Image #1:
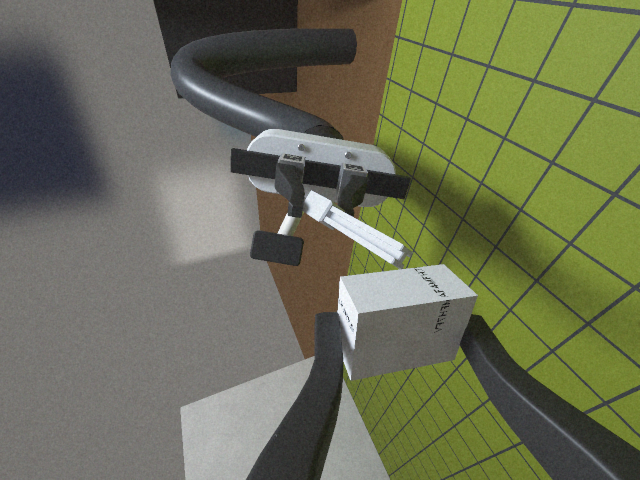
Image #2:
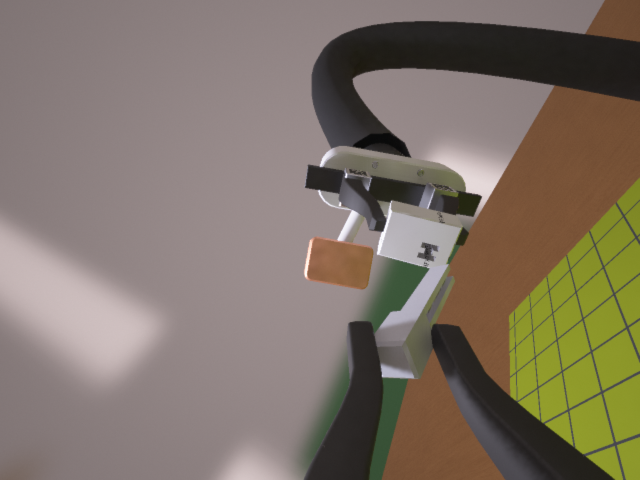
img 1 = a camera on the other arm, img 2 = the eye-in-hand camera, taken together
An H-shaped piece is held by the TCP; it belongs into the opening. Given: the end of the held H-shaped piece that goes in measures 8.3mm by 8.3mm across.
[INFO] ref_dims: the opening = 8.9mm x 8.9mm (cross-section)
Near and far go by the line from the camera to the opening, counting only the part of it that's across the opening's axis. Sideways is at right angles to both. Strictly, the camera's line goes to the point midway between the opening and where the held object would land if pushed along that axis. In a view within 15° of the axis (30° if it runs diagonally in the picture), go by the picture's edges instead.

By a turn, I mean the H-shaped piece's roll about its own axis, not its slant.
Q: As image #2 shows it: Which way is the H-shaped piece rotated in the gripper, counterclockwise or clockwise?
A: counterclockwise
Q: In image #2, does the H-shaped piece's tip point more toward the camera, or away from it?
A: away
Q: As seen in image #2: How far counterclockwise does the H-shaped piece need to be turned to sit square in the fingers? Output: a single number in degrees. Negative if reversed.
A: -29
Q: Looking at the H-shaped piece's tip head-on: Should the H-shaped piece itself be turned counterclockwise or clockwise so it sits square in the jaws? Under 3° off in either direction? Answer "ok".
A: counterclockwise
